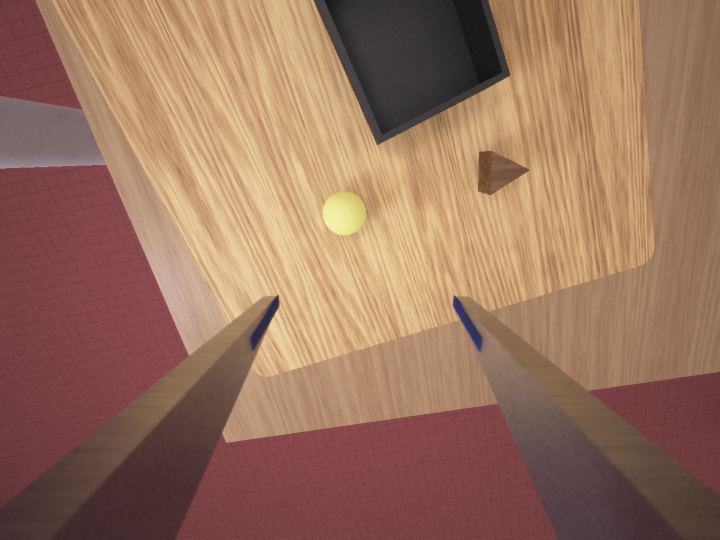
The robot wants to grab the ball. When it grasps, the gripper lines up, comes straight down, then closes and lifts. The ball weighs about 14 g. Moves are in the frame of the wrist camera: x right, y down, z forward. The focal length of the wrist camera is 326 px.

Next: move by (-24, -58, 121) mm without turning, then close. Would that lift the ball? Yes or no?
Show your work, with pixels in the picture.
Open fingertips: (286, 218) and (382, 217)
Their height above the table: 15 mm
Way in: clear.
The fingers overlap it by 21 mm from their tips.
Width at the pads: 34 mm
Once gripped, the pads press on it head-on.
Weight: about 14 g
Center of mass: (344, 213), 4 mm horizontally from the middle of where it's gripped
The pads can hold that.
Answer: Yes
